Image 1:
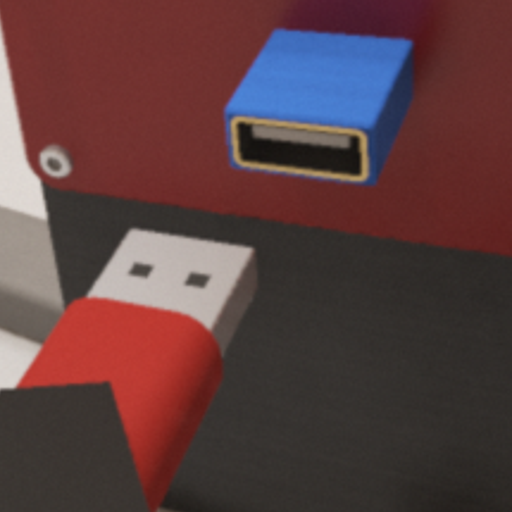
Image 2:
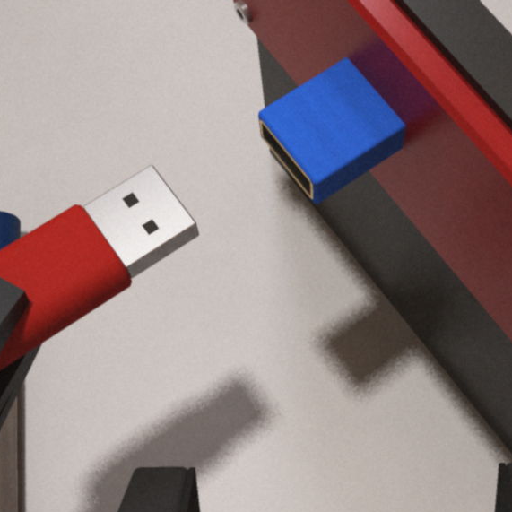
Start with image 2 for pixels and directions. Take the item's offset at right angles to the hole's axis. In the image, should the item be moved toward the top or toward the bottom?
Bottom
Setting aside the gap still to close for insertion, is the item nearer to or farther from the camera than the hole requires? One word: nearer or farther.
farther
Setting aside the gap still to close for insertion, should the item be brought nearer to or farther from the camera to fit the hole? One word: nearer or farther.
nearer
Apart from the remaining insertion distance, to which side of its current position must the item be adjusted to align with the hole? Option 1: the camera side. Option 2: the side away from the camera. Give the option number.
1
